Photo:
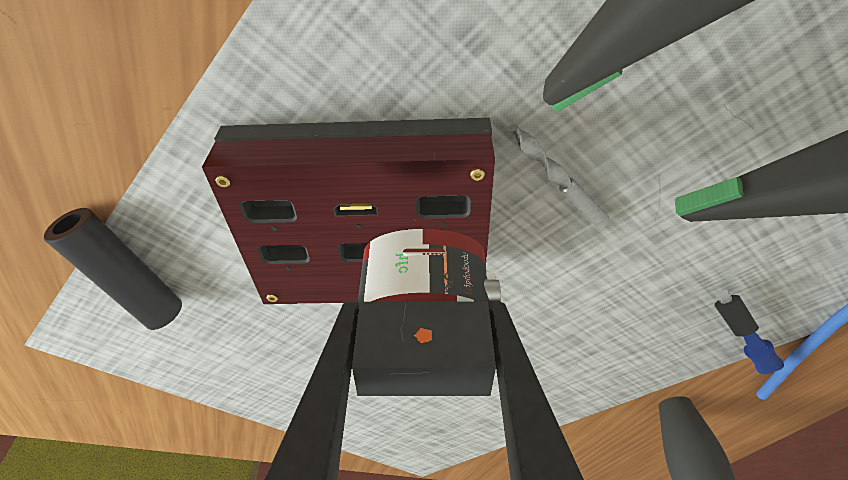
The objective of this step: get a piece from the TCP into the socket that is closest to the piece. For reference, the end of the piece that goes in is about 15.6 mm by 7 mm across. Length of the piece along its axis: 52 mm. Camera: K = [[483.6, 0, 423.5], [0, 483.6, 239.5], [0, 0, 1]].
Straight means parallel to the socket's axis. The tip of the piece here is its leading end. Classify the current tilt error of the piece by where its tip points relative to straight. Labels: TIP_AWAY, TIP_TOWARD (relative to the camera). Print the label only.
TIP_AWAY
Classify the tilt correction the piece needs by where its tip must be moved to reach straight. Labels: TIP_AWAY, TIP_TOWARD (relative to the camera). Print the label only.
TIP_TOWARD
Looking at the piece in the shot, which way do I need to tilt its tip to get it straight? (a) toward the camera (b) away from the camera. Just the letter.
a
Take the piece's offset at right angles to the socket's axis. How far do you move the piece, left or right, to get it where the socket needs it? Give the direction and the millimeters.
7 mm right
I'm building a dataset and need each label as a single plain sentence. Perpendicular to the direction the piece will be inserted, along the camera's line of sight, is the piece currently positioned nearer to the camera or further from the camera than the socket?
It is positioned nearer to the camera.
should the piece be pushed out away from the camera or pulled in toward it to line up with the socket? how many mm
pushed out away from the camera, 3 mm
